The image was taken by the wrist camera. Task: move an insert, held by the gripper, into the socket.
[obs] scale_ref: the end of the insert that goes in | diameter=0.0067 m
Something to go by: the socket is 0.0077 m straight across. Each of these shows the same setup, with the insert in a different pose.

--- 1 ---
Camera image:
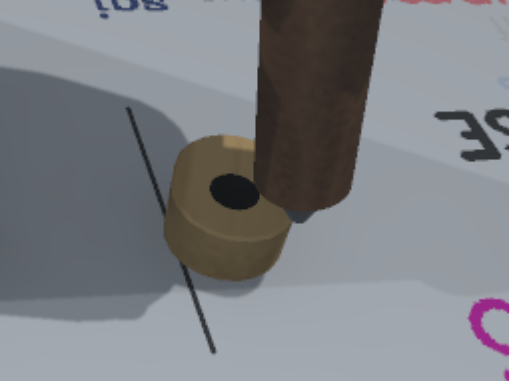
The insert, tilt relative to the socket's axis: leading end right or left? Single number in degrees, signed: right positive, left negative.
11
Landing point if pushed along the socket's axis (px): [291, 234]
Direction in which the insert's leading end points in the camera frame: [0.00, 0.62, 0.78]

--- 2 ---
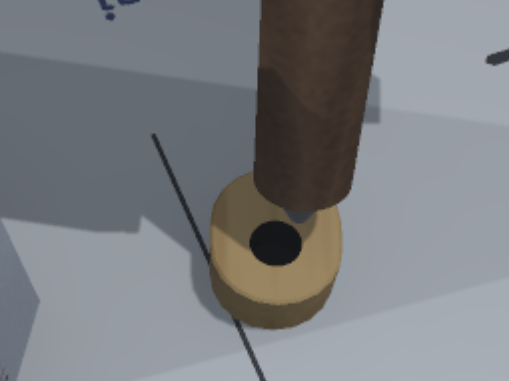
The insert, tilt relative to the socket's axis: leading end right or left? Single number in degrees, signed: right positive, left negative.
4
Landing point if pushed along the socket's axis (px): [296, 229]
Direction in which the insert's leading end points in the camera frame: [0.00, 0.62, 0.78]

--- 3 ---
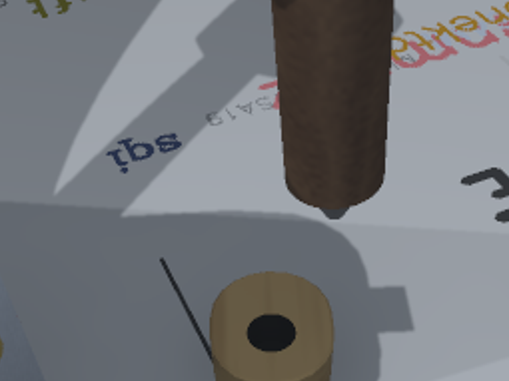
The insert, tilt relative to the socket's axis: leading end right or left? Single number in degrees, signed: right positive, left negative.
4
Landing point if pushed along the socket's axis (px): [328, 294]
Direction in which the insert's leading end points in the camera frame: [0.13, 0.61, 0.78]

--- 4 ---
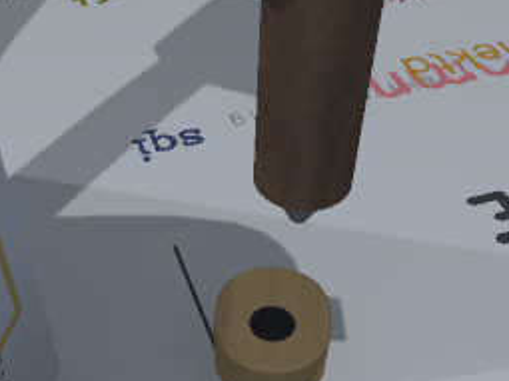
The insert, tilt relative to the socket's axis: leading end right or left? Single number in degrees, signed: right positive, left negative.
0
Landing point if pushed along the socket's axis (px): [287, 317]
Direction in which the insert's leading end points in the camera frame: [0.00, 0.62, 0.78]
